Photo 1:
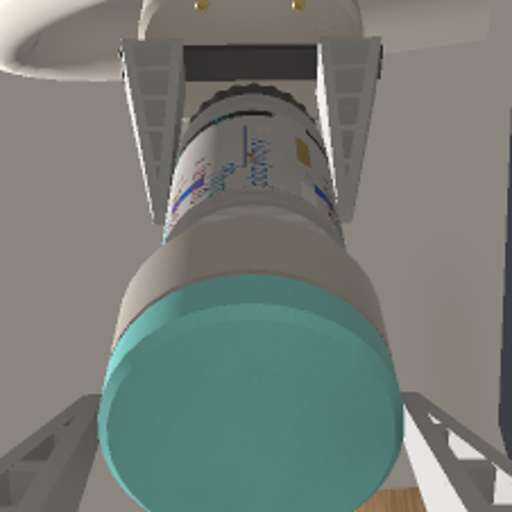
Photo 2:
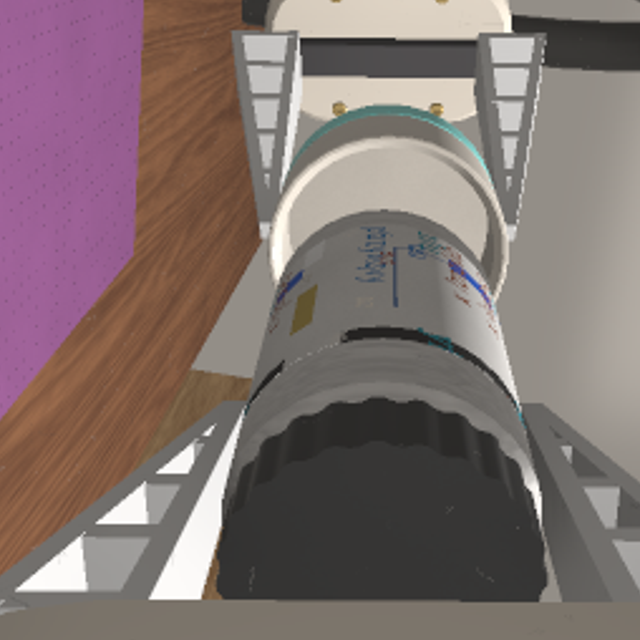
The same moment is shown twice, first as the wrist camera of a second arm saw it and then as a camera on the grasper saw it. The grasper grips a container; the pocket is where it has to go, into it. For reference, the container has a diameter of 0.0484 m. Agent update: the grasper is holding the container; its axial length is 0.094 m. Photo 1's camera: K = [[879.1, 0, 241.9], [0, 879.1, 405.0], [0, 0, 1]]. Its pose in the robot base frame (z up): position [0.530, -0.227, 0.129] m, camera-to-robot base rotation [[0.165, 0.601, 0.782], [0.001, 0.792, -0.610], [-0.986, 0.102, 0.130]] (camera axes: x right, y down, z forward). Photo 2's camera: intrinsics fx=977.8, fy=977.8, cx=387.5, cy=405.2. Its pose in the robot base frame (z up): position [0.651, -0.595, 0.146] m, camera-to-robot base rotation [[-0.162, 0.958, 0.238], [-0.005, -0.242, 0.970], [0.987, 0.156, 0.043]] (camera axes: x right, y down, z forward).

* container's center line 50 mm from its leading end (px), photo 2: x=382, y=424
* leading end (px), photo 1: x=253, y=301

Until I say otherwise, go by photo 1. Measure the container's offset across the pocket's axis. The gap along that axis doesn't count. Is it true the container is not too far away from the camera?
No

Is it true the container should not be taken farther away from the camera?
Yes
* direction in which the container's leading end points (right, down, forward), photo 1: [0.00, 0.61, -0.79]
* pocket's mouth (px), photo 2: x=387, y=257
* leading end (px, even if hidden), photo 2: x=383, y=312

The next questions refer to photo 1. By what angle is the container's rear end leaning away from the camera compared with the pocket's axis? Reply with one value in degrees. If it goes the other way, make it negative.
0
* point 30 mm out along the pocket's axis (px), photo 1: x=250, y=271
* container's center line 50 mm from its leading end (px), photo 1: x=252, y=212
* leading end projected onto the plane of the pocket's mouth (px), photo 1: x=254, y=354
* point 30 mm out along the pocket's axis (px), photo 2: x=388, y=306
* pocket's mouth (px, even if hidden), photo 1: x=250, y=338
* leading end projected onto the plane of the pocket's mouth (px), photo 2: x=384, y=274
